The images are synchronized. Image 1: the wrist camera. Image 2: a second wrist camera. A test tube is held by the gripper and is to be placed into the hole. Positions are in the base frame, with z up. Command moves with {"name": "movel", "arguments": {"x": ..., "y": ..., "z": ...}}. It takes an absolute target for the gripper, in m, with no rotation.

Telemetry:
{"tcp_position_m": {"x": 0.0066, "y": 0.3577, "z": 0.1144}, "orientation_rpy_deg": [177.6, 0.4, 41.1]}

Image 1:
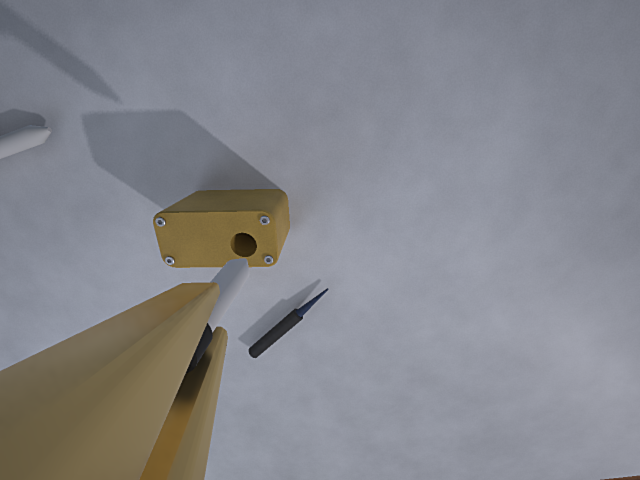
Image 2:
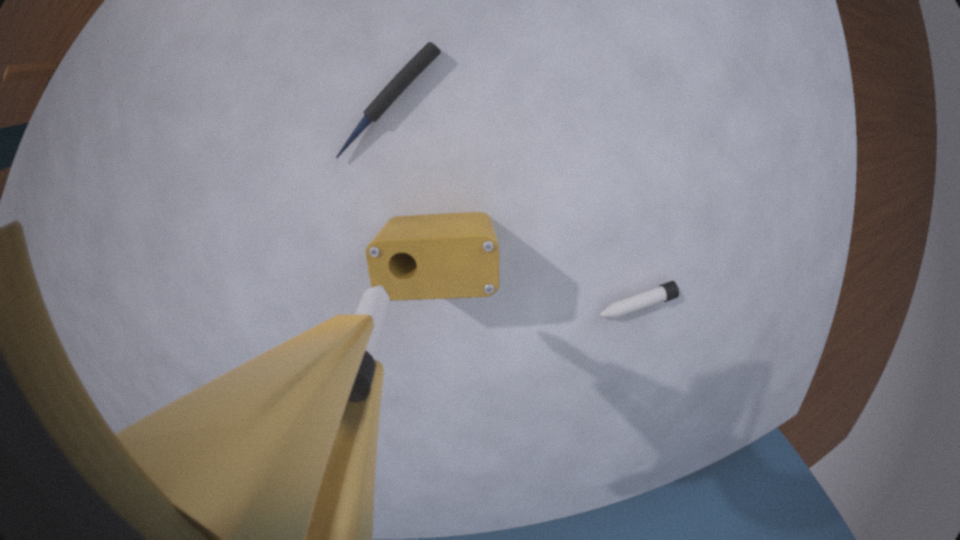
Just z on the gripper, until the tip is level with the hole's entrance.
{"name": "movel", "arguments": {"x": 0.0066, "y": 0.3577, "z": 0.0917}}
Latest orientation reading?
[177.6, 0.4, 41.1]
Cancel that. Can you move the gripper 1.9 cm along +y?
{"name": "movel", "arguments": {"x": 0.0066, "y": 0.3767, "z": 0.1144}}
